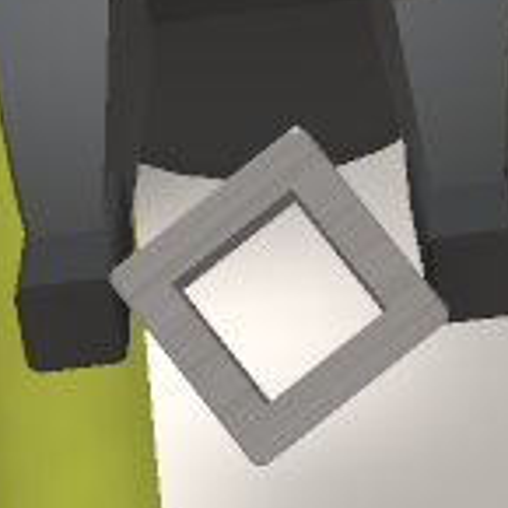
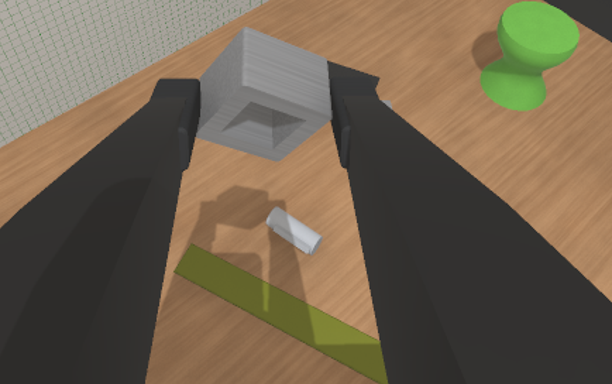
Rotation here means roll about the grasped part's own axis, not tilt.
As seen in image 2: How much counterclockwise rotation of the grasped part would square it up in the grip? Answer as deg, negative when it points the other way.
32
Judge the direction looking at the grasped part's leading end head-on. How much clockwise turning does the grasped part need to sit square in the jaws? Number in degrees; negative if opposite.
32
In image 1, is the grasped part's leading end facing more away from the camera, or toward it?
Toward
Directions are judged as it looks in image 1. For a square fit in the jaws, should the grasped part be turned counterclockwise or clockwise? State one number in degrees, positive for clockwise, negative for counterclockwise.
32
